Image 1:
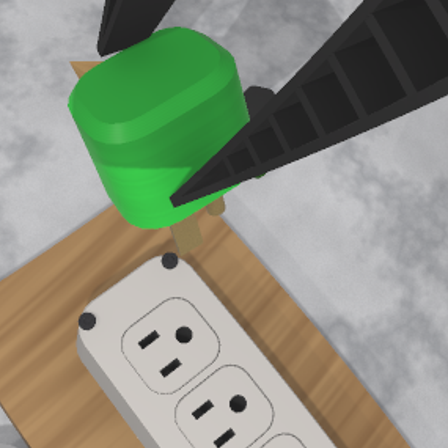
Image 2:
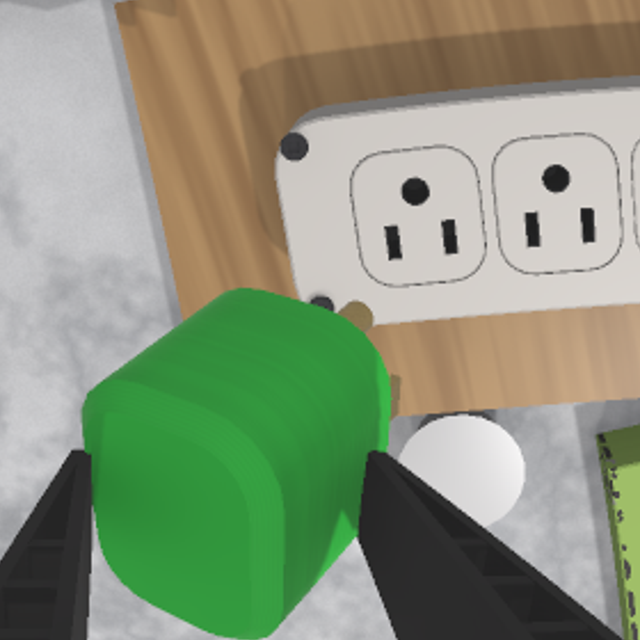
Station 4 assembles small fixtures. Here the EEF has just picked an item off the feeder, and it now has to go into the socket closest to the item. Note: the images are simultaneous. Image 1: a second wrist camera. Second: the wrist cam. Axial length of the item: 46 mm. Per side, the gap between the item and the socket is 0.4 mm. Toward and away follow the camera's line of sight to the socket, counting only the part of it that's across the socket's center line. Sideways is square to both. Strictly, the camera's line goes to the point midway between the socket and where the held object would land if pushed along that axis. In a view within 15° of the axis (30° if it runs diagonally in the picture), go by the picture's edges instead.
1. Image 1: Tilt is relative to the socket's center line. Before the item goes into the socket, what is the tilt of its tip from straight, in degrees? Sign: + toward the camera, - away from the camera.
+6°
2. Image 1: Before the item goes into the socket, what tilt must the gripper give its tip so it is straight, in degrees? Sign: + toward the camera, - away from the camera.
-6°
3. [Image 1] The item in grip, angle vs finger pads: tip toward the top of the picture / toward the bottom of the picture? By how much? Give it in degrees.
down, 39°
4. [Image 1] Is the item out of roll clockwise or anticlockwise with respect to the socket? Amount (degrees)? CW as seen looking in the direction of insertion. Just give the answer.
clockwise, 12°
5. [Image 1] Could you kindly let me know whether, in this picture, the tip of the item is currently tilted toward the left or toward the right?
The tip is tilted toward the right.
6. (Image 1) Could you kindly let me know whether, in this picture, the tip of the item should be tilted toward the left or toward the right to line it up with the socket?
The tip should be tilted toward the left.
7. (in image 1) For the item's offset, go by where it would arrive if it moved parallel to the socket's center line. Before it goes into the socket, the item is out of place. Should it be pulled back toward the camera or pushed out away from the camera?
Pulled back
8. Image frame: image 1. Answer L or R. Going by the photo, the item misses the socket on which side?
L
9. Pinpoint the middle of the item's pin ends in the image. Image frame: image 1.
(196, 222)
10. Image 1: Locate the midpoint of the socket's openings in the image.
(171, 344)
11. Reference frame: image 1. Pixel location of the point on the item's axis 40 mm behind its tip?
(154, 95)
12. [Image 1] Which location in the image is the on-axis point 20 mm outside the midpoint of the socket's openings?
(181, 328)
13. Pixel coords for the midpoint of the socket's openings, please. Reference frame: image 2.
(418, 217)
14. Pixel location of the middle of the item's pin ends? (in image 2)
(359, 349)
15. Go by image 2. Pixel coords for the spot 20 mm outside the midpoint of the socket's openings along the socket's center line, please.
(421, 239)
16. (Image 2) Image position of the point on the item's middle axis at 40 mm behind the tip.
(198, 500)
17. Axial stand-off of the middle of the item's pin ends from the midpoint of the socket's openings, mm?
81.4 mm
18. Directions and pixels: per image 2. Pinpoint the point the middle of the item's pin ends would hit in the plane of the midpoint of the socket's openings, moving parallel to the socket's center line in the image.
(370, 221)
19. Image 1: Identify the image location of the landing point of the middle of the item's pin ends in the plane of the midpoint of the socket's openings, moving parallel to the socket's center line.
(153, 321)
